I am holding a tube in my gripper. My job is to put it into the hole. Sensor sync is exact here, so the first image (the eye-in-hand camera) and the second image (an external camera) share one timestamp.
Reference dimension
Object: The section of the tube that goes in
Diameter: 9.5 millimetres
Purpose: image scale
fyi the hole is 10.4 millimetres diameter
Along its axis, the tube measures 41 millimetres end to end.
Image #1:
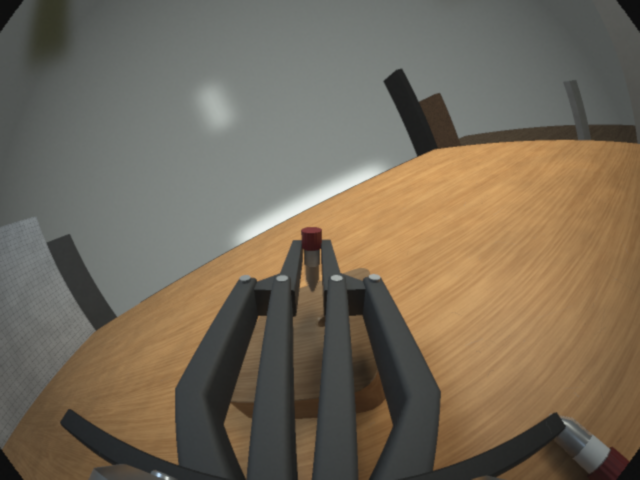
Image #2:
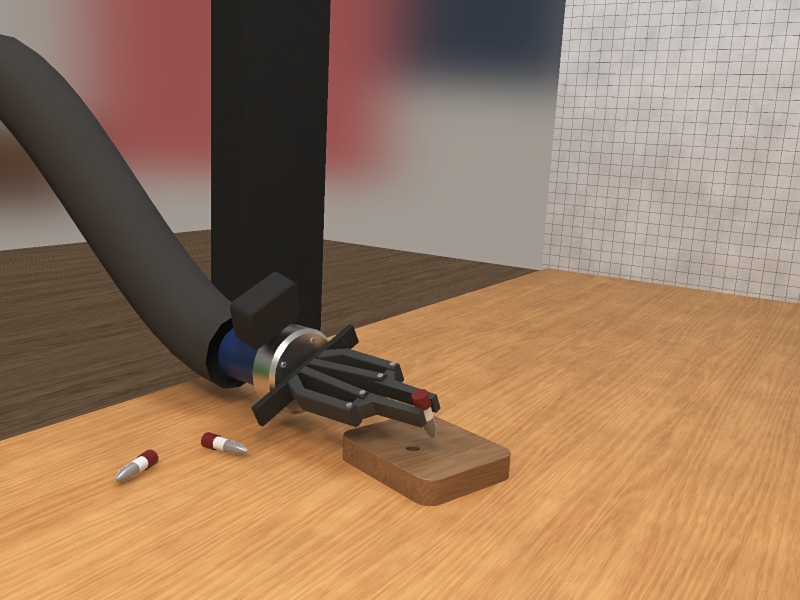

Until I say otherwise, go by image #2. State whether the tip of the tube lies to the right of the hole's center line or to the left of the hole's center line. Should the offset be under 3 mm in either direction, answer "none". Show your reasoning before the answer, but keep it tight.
Leading end at (433, 437), hole at (413, 447)
Gap along the axis ≈ 12.2 mm
Pushed straight in, it lands at (432, 453)
Its miss has a component of 19.5 px to the right
Scale that way ≈ 1.36 px/mm
Offset = 19.5 / 1.36 = 14.3 mm
Answer: Right

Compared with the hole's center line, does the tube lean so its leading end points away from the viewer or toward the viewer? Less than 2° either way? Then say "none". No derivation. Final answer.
Away

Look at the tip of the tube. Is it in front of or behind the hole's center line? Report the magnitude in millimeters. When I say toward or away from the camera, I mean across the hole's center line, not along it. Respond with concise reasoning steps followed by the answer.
Image #2: leading end at (433, 437), hole at (413, 447)
Image #1: leading end at (312, 291), hole at (325, 319)
Let g be the gap along the axis, d the offset away from image #2's camera, and s the offset to the right in image #2
s ≈ 14.3 mm
In image #2 it looks 8.0 mm out along the axis: 0.92 g + 0.39 d - 0.01 s = 8.0
In image #1 it looks 2.4 mm across the axis (right is positive): -0.93 d - 0.36 s = 2.4
Solving: g = 12.3 mm, d = -8.1 mm
Answer: In front, 8.1 mm

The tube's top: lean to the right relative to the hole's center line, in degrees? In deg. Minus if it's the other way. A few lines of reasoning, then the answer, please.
Leading end at (433, 437)
30 mm back along its center line: (423, 406)
If it were straight, that would be at (435, 398)
The difference has a component of 12.0 px to the left
At about 1.41 px/mm, that's 12.0 / 1.41 = 8.5 mm
Its top leans asin(8.5 / 30) = 16° that way, so its leading end points to the right
Answer: -16
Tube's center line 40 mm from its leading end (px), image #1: (311, 231)
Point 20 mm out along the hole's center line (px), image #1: (309, 294)
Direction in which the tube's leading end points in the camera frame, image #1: [0.00, 0.94, 0.34]
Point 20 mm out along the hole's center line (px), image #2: (414, 422)
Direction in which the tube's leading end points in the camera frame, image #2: [0.25, 0.83, 0.49]
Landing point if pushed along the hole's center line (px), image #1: (320, 305)

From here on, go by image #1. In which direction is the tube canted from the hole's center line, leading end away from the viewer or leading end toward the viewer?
Away
